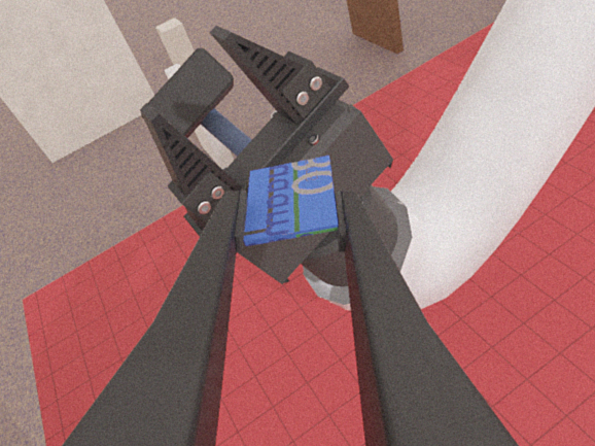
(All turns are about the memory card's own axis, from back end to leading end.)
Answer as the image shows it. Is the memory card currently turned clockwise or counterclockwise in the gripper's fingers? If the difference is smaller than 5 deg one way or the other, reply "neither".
counterclockwise

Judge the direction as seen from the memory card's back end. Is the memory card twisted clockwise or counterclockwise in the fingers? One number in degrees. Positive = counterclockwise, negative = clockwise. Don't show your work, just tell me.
13.0

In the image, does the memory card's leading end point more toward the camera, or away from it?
away
